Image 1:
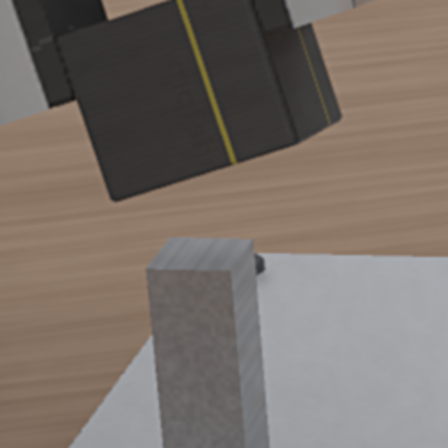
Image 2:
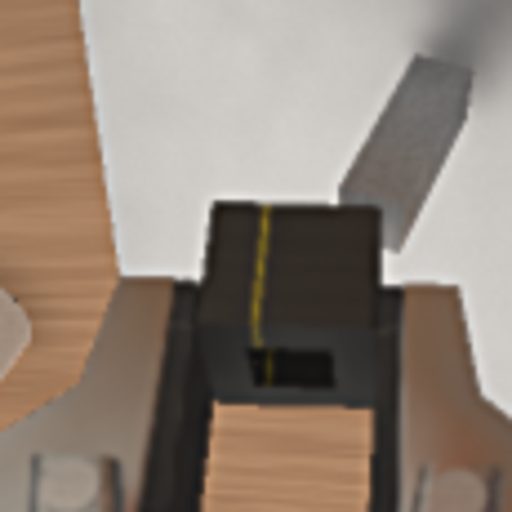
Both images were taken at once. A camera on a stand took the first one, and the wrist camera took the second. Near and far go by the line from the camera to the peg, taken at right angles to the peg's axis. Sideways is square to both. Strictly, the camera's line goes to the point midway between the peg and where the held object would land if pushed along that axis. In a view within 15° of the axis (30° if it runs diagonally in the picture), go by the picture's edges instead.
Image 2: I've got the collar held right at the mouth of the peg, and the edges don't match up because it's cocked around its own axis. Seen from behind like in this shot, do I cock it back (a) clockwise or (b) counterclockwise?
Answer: a

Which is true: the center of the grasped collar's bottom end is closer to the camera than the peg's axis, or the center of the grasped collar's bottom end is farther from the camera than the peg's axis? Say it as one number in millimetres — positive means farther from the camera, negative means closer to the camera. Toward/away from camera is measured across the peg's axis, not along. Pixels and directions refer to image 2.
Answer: -1.2

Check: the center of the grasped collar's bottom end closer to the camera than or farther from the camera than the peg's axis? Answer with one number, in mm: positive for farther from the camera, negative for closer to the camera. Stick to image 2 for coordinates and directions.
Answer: -1.2

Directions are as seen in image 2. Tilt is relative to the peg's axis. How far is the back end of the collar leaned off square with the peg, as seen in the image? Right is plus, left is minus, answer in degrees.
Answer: 20.3°

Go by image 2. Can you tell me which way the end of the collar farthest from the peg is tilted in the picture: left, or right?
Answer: Right

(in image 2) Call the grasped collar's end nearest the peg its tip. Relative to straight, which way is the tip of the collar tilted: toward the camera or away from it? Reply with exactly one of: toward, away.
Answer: toward

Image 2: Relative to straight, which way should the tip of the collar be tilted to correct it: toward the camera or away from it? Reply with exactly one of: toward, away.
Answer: away

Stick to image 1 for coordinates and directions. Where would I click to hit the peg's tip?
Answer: (200,253)

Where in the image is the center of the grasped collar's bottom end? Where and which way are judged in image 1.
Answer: (230,160)

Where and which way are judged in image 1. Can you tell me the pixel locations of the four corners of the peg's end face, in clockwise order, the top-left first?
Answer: (170,237), (253,239), (230,270), (145,268)

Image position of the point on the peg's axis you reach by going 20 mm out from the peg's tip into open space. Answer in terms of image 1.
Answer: (179,18)

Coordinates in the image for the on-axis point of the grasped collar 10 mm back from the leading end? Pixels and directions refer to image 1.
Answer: (190,40)

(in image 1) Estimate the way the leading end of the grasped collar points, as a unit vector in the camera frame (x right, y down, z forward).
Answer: [0.32, 0.94, 0.09]

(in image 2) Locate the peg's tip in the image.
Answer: (370,220)

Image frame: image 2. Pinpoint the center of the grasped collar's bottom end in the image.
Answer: (302,248)

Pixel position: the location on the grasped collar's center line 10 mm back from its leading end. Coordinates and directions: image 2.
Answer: (294,336)

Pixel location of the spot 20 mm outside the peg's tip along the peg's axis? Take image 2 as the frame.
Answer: (297,356)

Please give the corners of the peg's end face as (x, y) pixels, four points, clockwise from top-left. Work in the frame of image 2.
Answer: (339,185), (404,205), (399,254), (337,235)

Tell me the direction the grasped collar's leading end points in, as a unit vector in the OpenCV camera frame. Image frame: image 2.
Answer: [0.01, -0.87, 0.49]

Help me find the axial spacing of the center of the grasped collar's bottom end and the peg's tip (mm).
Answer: 9.0 mm

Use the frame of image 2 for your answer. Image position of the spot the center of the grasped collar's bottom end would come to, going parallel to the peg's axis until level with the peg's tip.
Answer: (335,191)

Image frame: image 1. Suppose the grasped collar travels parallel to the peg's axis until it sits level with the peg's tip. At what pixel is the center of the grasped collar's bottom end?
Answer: (239,266)

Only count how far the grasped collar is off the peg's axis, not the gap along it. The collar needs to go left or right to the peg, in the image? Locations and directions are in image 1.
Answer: Left

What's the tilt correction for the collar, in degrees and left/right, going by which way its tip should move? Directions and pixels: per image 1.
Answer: 13.7° left

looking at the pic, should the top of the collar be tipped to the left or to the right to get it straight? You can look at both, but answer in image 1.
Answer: right
